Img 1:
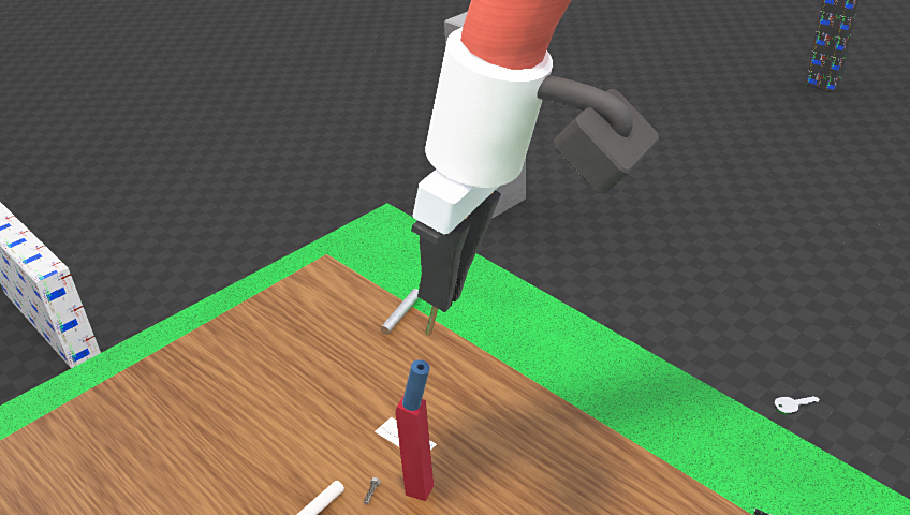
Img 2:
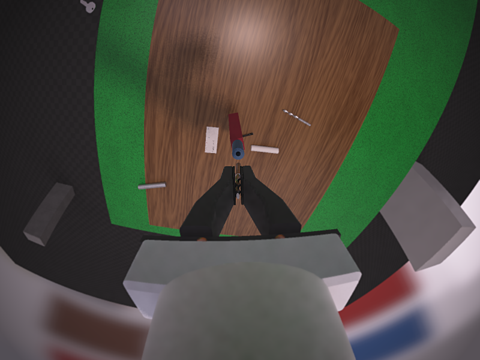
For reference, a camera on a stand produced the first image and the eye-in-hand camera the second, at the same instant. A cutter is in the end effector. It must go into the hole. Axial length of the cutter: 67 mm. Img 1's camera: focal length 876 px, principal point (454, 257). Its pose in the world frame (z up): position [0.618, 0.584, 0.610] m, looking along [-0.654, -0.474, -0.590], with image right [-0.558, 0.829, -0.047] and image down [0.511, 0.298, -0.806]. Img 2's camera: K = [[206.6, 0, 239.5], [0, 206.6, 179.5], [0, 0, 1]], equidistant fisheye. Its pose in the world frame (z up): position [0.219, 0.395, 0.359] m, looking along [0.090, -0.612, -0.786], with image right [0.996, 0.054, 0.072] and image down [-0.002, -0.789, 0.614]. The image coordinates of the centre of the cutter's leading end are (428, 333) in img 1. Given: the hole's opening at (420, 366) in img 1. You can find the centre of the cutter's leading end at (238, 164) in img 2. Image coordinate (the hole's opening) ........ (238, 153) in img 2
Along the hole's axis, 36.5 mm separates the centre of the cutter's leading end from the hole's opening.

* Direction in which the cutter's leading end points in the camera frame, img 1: [-0.20, 0.75, 0.63]
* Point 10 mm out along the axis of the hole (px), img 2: (238, 156)
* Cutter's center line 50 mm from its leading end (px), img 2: (238, 185)
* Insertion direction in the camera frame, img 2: [-0.03, -0.40, 0.92]
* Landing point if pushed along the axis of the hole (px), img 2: (237, 154)
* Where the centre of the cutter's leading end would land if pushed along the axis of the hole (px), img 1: (420, 366)

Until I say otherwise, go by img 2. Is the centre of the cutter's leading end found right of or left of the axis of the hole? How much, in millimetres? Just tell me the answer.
Left, 1 mm

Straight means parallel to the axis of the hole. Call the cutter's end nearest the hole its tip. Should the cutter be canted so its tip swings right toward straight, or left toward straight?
Left

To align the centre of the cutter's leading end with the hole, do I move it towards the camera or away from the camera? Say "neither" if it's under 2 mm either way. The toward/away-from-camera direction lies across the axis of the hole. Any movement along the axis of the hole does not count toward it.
neither
